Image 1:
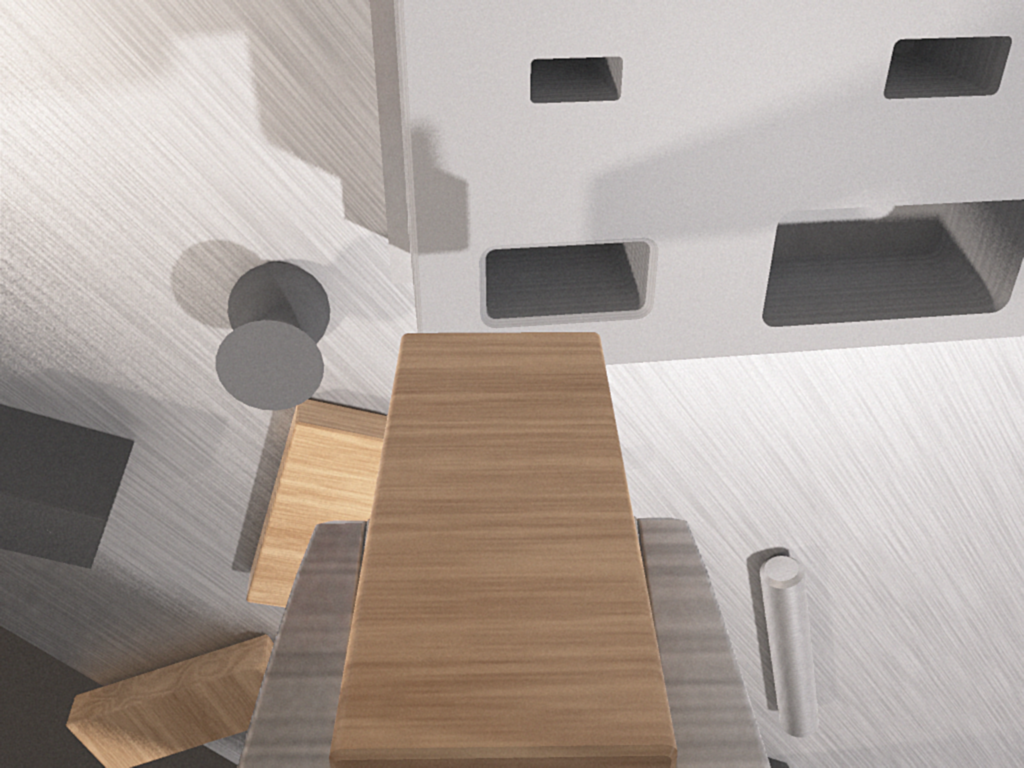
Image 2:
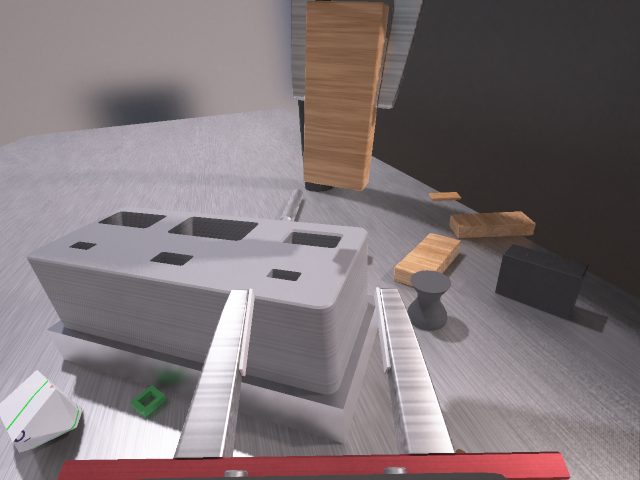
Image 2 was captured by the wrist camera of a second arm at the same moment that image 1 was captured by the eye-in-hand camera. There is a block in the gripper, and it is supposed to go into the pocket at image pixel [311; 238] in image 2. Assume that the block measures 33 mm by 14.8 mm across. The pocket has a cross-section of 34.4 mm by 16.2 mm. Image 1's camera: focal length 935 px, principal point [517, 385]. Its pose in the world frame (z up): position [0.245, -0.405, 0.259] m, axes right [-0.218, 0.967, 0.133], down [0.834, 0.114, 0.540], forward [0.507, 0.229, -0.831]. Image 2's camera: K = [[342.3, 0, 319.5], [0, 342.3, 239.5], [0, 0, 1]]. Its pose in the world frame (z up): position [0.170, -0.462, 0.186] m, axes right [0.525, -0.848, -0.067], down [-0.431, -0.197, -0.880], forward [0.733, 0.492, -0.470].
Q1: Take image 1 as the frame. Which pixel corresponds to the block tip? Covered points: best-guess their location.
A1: [501, 368]

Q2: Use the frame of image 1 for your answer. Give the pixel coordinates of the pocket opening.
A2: [568, 283]

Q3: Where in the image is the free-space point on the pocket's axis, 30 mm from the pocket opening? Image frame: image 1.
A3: [598, 357]

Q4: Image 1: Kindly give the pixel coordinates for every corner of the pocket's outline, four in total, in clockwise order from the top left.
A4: [486, 252], [652, 243], [646, 312], [487, 322]

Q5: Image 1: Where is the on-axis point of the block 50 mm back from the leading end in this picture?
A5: [502, 580]

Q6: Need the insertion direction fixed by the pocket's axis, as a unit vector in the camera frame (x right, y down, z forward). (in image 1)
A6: [-0.13, -0.54, 0.83]

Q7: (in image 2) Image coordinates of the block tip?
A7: [335, 182]

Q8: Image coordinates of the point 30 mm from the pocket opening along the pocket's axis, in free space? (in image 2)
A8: [307, 192]

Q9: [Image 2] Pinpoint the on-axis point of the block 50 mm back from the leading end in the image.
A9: [342, 80]

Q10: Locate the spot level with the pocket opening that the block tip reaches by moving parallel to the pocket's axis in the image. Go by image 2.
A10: [338, 244]

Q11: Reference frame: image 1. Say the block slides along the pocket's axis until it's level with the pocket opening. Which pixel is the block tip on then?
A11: [478, 268]

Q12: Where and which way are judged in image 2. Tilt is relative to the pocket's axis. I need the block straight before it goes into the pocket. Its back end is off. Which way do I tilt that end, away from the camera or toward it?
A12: Away from the camera.

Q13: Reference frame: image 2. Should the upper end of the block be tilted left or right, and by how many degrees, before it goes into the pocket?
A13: Left, 6 degrees

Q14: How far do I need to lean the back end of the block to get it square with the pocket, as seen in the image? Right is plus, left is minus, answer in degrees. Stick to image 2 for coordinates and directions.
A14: -6°

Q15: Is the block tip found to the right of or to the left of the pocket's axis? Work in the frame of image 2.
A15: Right

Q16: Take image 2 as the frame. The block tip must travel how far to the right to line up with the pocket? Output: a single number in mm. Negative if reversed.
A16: -16.0

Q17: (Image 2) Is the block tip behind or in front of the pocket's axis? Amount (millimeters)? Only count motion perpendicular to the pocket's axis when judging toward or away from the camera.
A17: In front, 10.9 mm

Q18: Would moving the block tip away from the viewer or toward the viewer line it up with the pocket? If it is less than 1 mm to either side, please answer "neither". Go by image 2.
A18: Away

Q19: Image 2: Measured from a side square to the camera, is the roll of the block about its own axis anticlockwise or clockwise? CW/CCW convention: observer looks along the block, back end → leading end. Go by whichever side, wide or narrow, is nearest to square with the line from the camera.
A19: Clockwise
